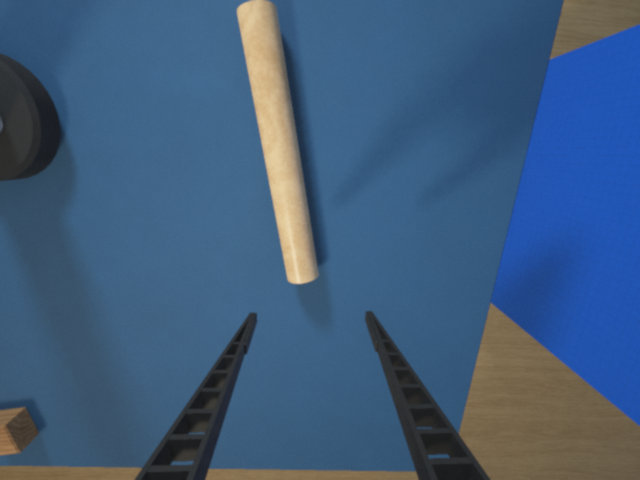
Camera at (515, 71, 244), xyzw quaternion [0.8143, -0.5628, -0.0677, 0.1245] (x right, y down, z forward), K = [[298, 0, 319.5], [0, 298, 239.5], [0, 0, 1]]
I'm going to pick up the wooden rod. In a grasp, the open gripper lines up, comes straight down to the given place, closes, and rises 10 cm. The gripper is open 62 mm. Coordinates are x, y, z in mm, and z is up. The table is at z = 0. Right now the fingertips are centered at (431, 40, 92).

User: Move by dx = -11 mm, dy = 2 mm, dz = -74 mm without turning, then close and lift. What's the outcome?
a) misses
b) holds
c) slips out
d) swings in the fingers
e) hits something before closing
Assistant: c

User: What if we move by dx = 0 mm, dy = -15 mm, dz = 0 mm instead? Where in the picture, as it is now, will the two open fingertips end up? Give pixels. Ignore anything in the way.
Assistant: (282, 325) and (388, 323)

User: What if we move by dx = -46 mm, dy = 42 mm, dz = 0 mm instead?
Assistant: (166, 360) and (271, 359)

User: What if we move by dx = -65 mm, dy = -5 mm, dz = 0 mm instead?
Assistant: (233, 406) and (332, 404)

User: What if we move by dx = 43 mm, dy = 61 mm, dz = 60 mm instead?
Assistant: (79, 246) and (277, 245)
